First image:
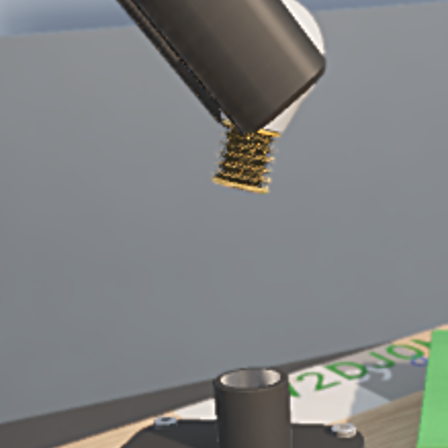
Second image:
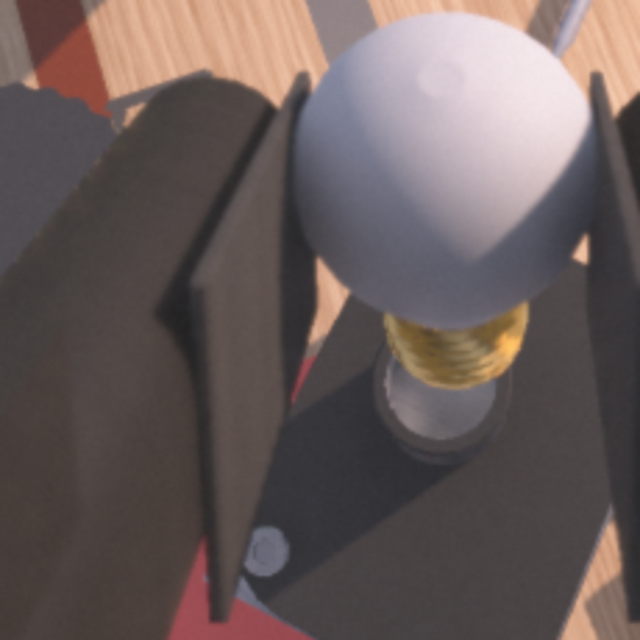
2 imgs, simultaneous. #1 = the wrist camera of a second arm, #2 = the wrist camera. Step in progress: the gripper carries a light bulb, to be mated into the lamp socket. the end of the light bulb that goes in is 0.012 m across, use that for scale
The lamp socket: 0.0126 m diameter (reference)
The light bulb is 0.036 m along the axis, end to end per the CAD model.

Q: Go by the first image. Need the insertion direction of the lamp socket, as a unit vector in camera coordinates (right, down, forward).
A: [0.04, 0.95, 0.32]
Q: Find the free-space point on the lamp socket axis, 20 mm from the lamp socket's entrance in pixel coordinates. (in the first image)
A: [244, 285]
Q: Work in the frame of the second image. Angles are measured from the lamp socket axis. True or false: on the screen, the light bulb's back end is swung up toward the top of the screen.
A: True
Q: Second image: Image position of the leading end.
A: [456, 324]
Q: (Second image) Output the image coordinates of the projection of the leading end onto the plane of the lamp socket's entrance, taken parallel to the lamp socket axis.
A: [462, 381]
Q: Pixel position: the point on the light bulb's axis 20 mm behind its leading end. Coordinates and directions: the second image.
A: [449, 205]
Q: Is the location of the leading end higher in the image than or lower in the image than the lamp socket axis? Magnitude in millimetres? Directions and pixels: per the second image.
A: 0 mm
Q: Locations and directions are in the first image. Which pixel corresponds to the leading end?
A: [239, 187]
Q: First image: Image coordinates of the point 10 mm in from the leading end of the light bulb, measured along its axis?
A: [250, 135]
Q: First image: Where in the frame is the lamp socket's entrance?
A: [251, 378]
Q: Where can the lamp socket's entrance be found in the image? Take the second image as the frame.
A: [441, 380]
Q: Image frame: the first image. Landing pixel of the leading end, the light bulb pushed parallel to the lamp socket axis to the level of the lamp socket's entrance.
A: [252, 381]
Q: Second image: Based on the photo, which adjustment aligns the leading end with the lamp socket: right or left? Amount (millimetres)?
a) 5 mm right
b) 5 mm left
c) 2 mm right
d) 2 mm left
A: d
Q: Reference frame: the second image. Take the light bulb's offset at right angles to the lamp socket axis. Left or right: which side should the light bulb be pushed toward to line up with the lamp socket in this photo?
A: left
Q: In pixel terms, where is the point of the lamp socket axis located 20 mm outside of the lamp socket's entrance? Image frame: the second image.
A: [436, 355]
